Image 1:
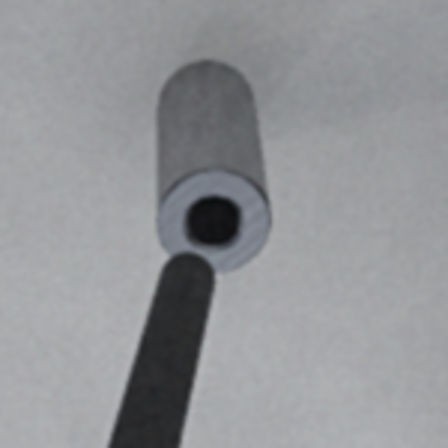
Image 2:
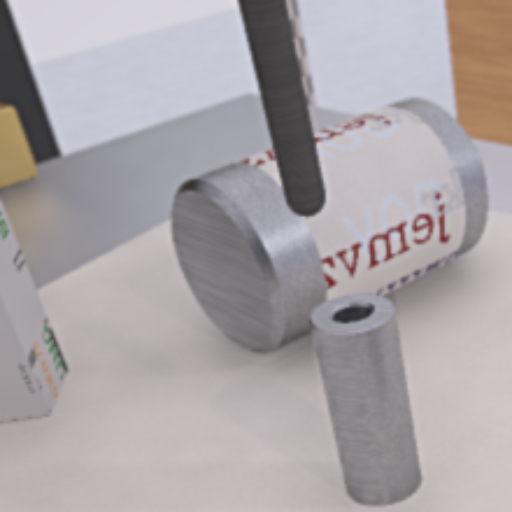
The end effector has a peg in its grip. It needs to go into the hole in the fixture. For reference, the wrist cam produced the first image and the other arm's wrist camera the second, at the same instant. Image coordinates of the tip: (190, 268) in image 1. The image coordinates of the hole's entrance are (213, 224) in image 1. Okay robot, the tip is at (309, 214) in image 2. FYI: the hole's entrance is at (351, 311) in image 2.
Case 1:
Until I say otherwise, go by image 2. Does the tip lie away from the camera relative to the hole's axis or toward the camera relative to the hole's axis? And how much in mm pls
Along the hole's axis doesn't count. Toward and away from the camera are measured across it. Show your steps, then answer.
Image 2: tip at (309, 214), hole at (351, 311)
Image 1: tip at (190, 268), hole at (213, 224)
Let g be the gap along the axis, d the offset away from image 2's camera, and s the offset to the right in image 2
s ≈ -3.7 mm
In image 2 it looks 16.0 mm out along the axis: 0.9 g + 0.43 d = 16.0
In image 1 it looks -3.0 mm across the axis (right is positive): 0.93 d - 0.36 s = -3.0
Solving: g = 20.0 mm, d = -4.7 mm
=> Toward, 4.7 mm

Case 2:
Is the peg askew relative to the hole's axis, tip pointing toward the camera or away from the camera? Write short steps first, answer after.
If it were straight, the peg would be seen about 70° from end-on
It's seen about 62° from end-on
Its tail end leans 70 - 62 = 8° toward the camera, so its tip points away from the camera
=> Away

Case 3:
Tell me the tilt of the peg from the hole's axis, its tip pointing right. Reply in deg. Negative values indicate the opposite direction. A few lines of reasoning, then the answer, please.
Tip at (309, 214)
20 mm back along its center line: (281, 87)
If it were straight, that would be at (282, 81)
The difference has a component of 2.0 px left
At about 6.97 px/mm, that's 2.0 / 6.97 = 0.3 mm
Its tail end leans asin(0.3 / 20) = 1° that way, so its tip points right
=> 1

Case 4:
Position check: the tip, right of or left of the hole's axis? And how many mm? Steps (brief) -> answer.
Tip at (309, 214), hole at (351, 311)
Gap along the axis ≈ 19.9 mm
Pushed straight in, it lands at (332, 327)
Its miss has a component of 21.5 px left
Scale that way ≈ 5.83 px/mm
Offset = 21.5 / 5.83 = 3.7 mm
=> Left, 3.7 mm
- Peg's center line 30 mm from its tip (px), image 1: (153, 410)
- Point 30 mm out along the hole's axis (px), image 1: (222, 352)
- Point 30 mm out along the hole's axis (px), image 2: (318, 137)
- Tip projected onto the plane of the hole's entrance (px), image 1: (188, 189)
